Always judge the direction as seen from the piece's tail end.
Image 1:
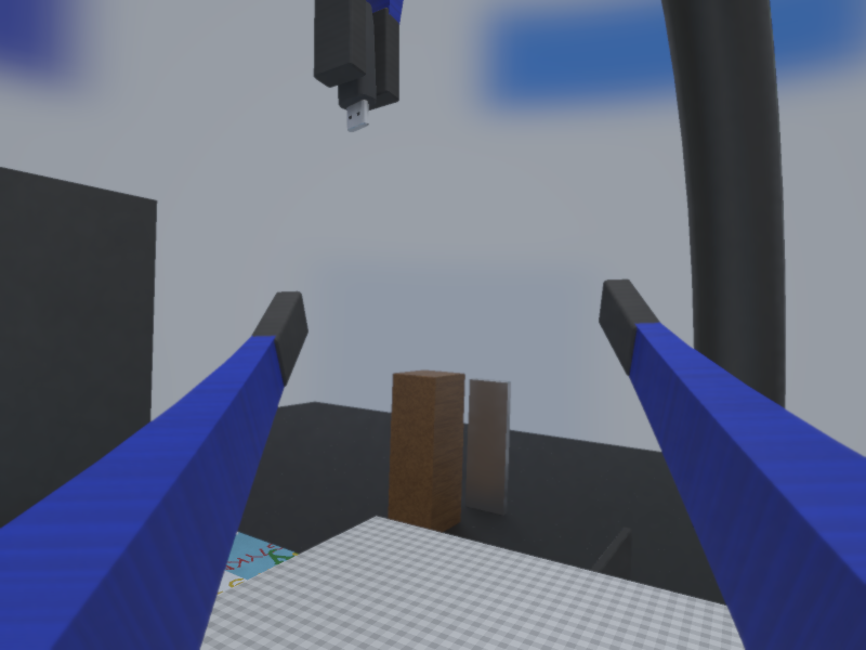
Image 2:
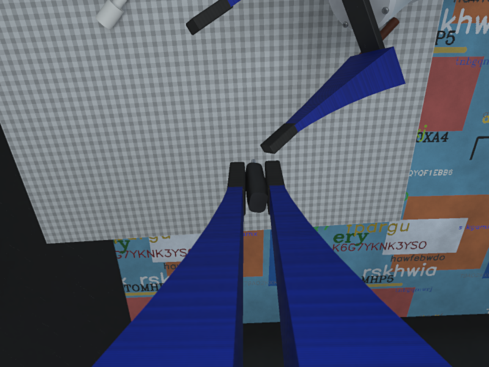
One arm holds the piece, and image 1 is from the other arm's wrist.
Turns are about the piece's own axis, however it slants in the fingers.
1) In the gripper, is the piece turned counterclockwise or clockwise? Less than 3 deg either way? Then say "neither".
clockwise
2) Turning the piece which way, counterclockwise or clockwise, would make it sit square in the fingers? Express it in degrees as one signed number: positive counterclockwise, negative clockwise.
+11
